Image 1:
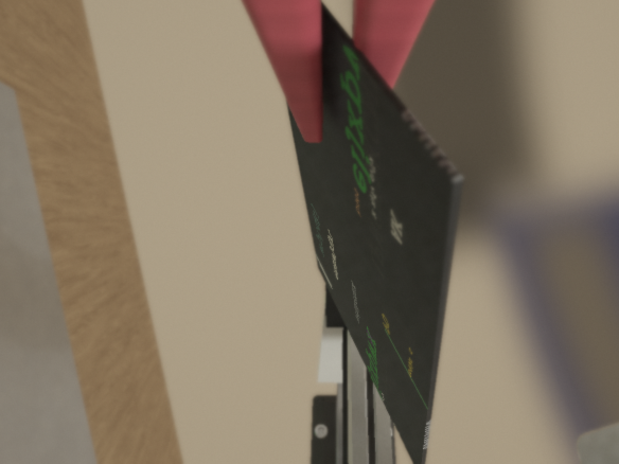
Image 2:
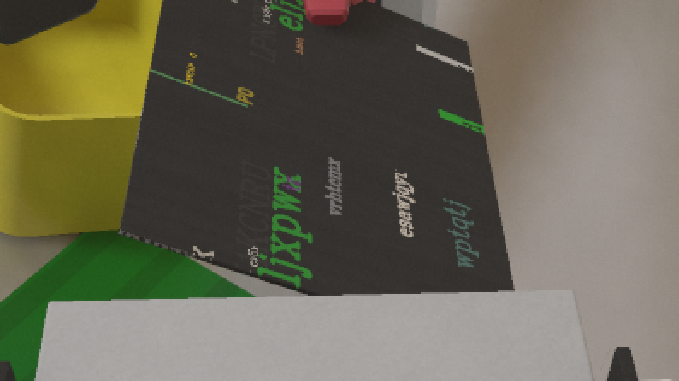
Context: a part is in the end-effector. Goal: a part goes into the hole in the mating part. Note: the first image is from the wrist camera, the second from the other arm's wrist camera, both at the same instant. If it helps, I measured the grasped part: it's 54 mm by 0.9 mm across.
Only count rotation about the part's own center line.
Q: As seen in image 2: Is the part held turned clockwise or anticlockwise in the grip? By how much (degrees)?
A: 23° clockwise
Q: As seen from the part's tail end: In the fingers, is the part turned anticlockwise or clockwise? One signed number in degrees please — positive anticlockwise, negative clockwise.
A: +23
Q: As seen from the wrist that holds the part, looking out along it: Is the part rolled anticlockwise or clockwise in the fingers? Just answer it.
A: Anticlockwise
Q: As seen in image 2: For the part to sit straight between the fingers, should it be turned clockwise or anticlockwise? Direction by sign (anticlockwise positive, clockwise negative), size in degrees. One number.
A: +23
